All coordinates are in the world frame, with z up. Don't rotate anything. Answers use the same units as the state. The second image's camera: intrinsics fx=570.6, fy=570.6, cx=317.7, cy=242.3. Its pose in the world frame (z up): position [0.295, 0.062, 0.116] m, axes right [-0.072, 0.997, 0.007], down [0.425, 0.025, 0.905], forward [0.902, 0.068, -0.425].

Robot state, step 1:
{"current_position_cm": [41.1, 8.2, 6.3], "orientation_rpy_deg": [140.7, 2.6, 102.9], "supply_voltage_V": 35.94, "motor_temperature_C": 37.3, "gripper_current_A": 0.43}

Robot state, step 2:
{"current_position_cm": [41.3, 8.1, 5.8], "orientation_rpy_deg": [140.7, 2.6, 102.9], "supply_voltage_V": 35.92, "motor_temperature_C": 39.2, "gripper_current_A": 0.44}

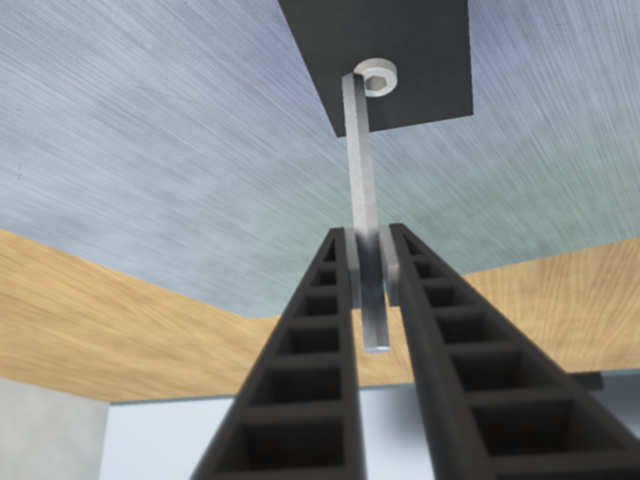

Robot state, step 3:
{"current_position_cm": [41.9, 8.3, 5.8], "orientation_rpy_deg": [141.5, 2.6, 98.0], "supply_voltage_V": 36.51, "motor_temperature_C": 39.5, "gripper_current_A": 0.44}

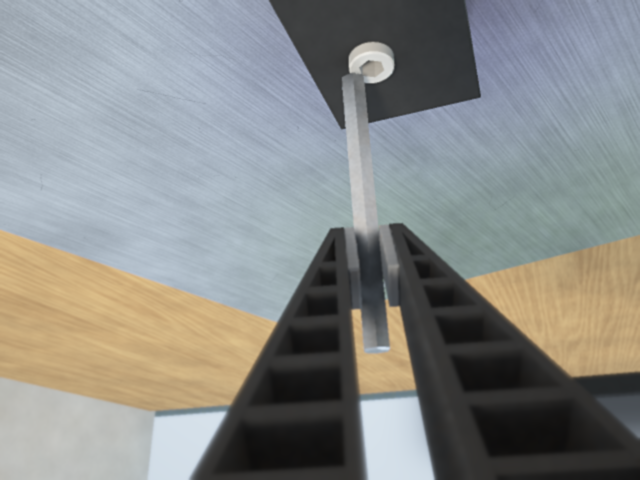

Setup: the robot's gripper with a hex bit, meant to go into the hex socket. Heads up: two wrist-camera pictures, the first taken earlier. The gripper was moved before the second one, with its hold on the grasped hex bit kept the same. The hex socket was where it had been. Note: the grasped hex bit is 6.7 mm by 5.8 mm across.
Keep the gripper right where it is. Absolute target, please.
[41.9, 8.3, 5.8]
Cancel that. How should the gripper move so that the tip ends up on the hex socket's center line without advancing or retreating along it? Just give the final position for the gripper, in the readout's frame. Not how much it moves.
[41.7, 8.8, 5.8]
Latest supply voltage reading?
36.51 V
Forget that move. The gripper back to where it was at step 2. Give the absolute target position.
[41.3, 8.1, 5.8]
